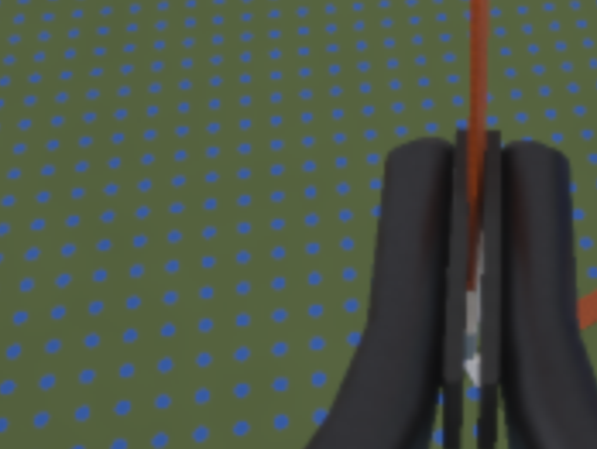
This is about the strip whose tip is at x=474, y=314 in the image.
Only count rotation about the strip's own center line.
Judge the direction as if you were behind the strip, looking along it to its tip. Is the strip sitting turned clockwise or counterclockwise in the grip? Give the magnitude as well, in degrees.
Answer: 4 deg clockwise
